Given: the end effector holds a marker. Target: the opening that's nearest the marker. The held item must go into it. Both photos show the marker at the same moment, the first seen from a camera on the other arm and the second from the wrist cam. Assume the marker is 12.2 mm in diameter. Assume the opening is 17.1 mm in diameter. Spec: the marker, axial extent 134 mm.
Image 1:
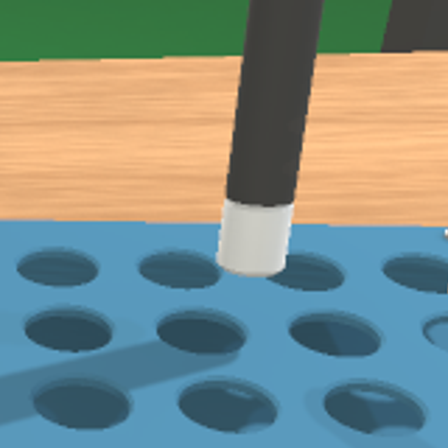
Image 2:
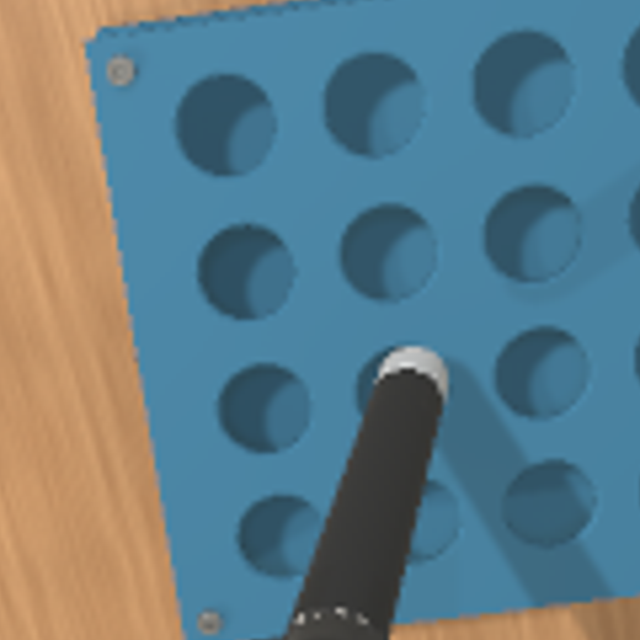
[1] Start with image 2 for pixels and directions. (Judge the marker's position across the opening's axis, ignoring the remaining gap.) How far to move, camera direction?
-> 6.2 mm away from the camera.
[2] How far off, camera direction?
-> 6.2 mm too close to the camera.
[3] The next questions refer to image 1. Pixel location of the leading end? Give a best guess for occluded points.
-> (249, 268)
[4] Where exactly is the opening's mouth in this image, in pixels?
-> (201, 329)
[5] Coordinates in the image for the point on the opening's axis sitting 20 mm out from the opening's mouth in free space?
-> (217, 236)
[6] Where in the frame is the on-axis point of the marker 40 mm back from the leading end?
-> (280, 46)
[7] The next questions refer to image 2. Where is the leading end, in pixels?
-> (413, 379)
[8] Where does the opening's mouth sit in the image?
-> (403, 393)
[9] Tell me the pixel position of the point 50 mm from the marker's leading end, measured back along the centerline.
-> (384, 479)
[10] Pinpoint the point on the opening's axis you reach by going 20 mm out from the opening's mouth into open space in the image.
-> (412, 426)
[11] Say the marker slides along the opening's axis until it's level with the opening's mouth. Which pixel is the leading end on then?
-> (407, 357)
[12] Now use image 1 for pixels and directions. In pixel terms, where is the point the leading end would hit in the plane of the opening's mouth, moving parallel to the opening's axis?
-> (236, 333)
